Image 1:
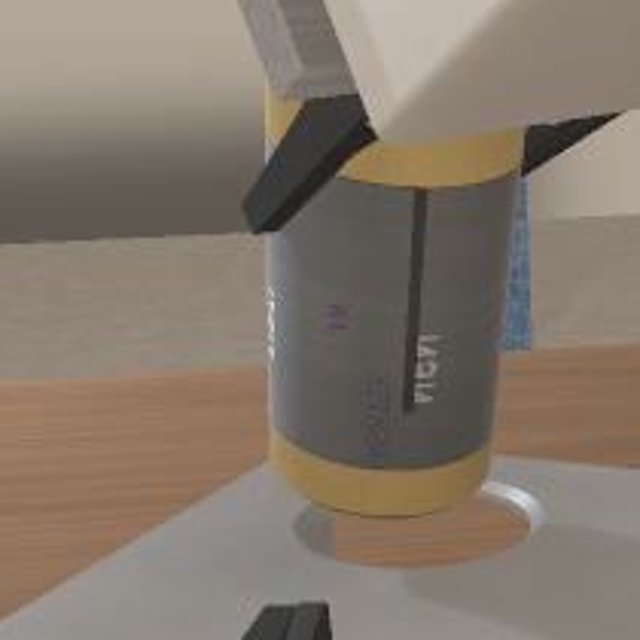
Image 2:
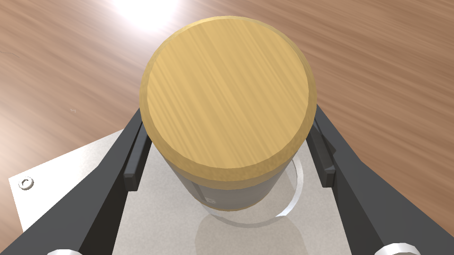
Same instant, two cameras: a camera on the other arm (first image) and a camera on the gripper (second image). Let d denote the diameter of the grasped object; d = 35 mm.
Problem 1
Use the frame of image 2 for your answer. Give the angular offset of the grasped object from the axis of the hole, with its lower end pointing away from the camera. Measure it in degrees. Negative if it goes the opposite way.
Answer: +14.0
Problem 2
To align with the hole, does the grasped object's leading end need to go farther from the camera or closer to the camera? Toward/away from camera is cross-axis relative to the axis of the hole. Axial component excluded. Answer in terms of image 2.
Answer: farther
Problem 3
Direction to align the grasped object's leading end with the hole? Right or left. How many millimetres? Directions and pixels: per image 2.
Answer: right, 7 mm
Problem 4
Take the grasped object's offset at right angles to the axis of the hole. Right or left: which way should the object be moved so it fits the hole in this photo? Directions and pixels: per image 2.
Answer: right
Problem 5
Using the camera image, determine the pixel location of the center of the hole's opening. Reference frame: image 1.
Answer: (419, 518)
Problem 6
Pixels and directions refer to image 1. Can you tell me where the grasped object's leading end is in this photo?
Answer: (380, 466)
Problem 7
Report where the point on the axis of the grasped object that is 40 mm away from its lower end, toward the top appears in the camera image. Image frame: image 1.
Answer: (392, 224)
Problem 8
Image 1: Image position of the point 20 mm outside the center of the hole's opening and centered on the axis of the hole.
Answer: (410, 402)
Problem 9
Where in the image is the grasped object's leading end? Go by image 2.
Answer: (229, 161)
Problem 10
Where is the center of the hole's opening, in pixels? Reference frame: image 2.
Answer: (247, 173)
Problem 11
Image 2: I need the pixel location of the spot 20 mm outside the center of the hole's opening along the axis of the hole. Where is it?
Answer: (250, 148)
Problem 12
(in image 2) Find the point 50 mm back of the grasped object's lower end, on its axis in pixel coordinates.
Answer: (228, 114)
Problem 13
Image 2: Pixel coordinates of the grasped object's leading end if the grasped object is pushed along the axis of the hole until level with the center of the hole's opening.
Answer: (228, 174)
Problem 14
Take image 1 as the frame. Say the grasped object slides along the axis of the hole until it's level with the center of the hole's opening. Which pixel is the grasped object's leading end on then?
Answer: (386, 529)
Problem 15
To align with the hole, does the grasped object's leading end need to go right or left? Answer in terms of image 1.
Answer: right
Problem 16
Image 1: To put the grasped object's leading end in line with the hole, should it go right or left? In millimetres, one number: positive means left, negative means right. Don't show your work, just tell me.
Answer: -6
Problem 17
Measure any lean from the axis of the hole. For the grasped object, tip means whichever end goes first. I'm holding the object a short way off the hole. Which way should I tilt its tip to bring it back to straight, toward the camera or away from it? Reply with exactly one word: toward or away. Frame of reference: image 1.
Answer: toward
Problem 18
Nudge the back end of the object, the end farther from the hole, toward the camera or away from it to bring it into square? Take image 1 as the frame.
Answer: Away from it
